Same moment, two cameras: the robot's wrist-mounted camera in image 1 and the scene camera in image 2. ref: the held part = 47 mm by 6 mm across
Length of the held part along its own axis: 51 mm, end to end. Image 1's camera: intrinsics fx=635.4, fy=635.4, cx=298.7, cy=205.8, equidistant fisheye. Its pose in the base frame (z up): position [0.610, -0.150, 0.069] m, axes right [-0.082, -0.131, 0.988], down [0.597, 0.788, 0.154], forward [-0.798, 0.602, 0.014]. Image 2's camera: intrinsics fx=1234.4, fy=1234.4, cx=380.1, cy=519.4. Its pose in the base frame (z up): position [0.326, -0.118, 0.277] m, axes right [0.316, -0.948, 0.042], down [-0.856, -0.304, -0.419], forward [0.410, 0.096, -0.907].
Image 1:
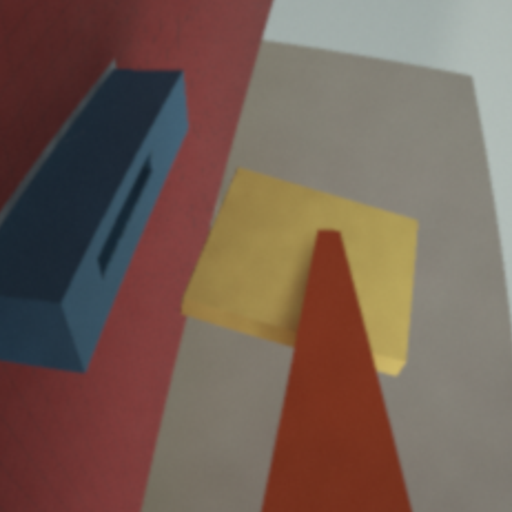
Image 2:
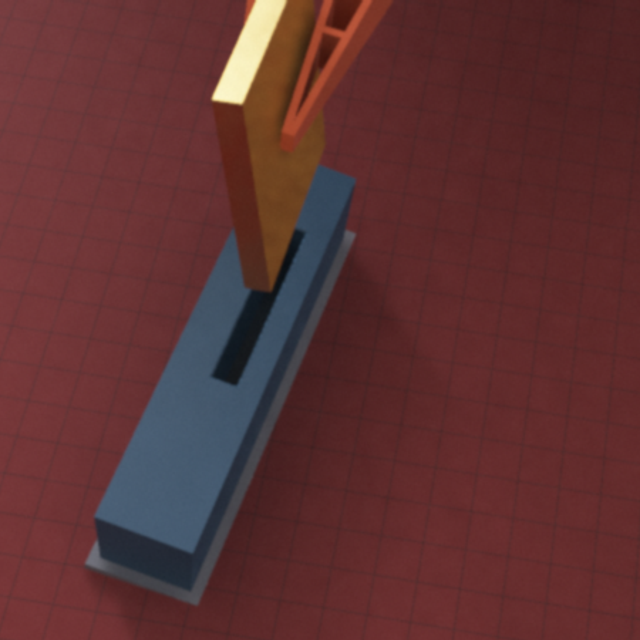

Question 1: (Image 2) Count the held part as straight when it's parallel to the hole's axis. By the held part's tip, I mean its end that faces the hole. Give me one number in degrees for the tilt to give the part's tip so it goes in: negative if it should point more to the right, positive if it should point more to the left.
+10.8°

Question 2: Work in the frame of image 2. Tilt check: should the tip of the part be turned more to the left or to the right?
left

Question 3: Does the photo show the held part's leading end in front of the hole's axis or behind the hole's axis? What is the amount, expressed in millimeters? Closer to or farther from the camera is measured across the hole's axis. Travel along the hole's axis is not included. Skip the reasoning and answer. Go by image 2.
behind, 8.6 mm

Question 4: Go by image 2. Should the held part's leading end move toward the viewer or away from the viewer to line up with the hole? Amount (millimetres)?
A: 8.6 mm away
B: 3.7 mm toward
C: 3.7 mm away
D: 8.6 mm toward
D

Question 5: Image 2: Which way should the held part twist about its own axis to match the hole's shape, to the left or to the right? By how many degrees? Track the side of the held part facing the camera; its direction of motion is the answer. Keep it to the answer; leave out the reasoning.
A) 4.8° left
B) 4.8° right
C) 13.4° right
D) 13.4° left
A

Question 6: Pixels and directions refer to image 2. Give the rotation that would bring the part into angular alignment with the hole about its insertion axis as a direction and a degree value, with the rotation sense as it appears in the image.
clockwise 4.8 deg

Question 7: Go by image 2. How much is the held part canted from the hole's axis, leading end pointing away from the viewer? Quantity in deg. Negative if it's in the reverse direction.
-8.1

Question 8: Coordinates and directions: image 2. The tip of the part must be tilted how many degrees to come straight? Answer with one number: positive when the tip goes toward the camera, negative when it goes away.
-8.1°
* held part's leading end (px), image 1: [211, 233]
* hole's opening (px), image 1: [128, 208]
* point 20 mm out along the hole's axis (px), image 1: [202, 213]
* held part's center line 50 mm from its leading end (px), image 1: [406, 290]
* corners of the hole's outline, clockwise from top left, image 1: [150, 151], [153, 169], [102, 278], [97, 258]
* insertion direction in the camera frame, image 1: [-1.00, -0.06, 0.06]
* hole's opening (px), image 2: [260, 301]
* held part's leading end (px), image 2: [286, 213]
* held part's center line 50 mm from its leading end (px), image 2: [263, 23]
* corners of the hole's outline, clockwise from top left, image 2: [282, 223], [306, 232], [237, 385], [211, 376]
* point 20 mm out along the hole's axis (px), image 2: [266, 254]
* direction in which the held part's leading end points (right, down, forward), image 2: [0.03, 0.52, 0.85]
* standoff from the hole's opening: 24.3 mm
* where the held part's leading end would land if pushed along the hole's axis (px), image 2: [278, 274]
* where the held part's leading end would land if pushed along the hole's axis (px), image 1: [117, 226]
